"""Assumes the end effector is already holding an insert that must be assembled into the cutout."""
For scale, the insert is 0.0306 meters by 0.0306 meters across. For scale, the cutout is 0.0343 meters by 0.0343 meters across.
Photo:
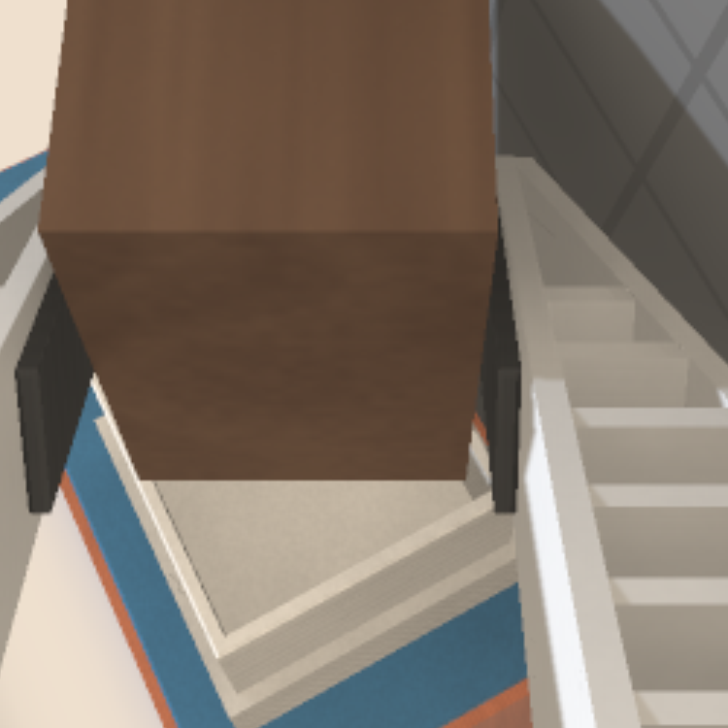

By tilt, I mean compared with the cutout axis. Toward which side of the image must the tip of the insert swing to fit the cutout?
Right
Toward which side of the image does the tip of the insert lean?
Left
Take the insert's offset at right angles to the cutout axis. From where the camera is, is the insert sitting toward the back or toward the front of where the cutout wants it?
front
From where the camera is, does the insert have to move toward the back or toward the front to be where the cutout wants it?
back
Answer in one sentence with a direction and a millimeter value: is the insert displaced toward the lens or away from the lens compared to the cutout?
It is displaced 2.5 mm toward the lens.
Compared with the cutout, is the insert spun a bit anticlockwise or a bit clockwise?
clockwise
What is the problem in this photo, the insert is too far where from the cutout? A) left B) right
B
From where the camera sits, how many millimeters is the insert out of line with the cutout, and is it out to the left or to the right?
3.7 mm, to the right
